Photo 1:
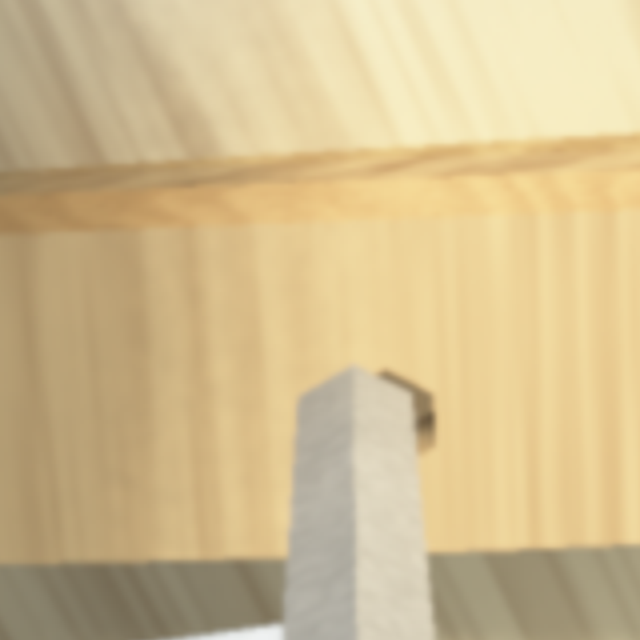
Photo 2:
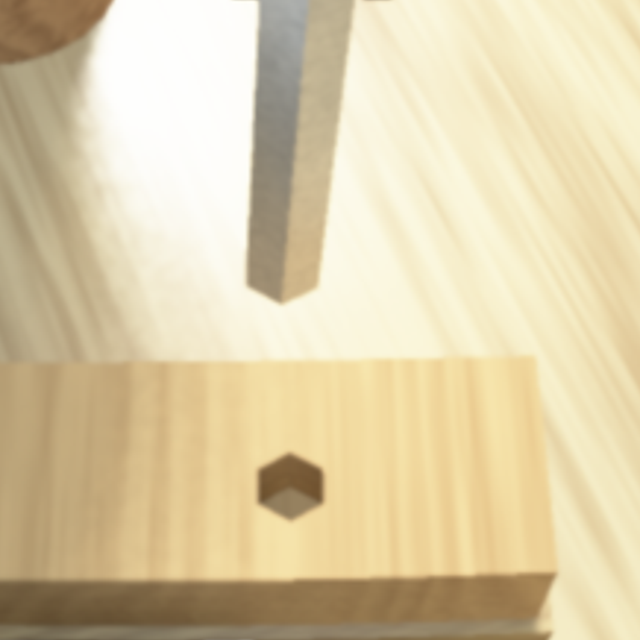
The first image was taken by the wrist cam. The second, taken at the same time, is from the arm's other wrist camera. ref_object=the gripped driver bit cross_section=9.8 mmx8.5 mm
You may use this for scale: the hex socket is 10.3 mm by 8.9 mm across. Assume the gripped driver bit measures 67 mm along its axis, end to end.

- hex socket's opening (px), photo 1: (387, 421)
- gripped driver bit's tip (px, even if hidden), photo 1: (355, 423)
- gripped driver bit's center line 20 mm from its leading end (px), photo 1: (356, 526)
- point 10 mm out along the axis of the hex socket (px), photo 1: (384, 456)
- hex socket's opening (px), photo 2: (290, 486)
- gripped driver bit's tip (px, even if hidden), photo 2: (281, 271)
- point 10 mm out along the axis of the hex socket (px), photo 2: (290, 454)
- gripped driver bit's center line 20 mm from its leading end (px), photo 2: (289, 175)
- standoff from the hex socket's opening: 3.53 cm
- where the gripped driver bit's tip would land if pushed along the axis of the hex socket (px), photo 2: (282, 410)
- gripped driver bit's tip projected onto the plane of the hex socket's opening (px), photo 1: (371, 303)
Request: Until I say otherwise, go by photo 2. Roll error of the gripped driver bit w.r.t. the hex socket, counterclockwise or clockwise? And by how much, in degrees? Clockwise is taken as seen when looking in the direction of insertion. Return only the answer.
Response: 1 deg clockwise
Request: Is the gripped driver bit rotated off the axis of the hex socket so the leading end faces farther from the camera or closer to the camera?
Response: farther
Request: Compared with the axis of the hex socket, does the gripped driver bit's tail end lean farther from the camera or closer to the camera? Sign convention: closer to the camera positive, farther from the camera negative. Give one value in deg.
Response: 2
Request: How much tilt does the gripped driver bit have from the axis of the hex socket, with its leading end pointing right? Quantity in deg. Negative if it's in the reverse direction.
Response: -3
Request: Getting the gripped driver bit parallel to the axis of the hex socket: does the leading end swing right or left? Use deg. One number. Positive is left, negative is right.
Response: -3
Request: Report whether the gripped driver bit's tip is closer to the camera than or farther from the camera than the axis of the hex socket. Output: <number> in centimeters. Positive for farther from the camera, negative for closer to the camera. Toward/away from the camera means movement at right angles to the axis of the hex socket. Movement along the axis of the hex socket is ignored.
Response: 1.14
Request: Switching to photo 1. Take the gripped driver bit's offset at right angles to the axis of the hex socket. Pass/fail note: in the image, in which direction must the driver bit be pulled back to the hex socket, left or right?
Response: Right
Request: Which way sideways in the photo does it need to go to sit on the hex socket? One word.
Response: right
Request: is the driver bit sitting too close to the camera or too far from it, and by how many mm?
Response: too close to the camera, 11.1 mm
